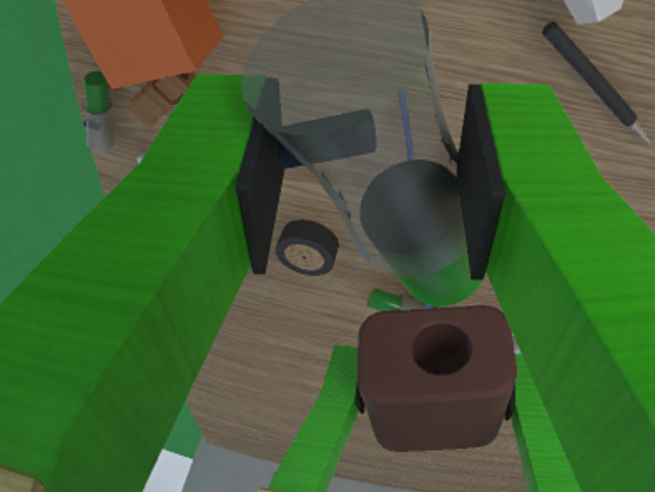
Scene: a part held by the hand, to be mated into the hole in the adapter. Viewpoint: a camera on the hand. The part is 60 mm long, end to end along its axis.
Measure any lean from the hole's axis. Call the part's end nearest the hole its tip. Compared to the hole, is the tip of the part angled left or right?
Right.
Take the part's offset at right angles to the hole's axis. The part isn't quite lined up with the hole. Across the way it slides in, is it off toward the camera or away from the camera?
toward
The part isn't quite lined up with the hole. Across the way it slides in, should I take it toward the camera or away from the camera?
away
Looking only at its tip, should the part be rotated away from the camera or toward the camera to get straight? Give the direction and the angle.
Toward the camera, 10°
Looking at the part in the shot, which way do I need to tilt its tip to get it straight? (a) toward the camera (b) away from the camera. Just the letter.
a
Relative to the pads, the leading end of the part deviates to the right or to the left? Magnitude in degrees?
Right, 18 degrees
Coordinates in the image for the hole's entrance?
(441, 347)
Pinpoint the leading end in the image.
(444, 267)
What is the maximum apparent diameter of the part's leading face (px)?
82 px
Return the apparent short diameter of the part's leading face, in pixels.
72 px
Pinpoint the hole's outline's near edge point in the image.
(441, 374)
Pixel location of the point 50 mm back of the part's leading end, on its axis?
(360, 109)
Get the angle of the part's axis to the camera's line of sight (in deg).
25 degrees
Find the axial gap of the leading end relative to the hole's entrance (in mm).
63 mm
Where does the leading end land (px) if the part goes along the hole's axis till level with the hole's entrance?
(442, 386)
